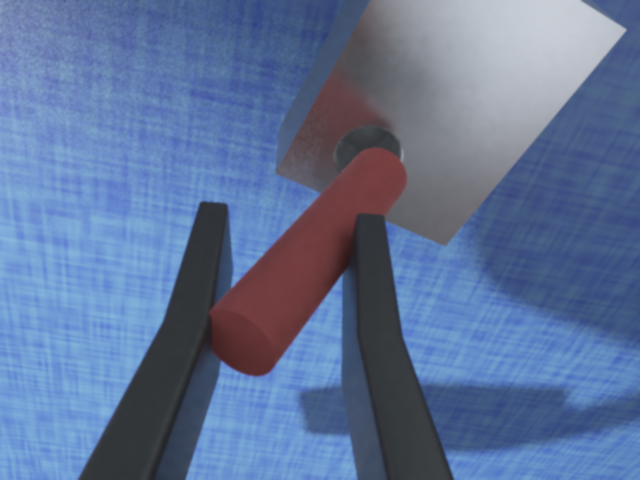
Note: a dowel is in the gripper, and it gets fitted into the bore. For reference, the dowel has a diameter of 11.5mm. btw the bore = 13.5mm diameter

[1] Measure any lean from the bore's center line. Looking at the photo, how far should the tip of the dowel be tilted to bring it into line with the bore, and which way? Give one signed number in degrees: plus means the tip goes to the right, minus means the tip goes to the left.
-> -26°
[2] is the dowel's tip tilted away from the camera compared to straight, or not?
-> yes
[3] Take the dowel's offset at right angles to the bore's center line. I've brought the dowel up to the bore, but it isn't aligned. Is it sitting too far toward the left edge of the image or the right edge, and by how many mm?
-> The right edge, 1.6 mm
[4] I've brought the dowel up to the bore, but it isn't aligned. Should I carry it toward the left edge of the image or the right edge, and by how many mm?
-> The left edge, 1.6 mm
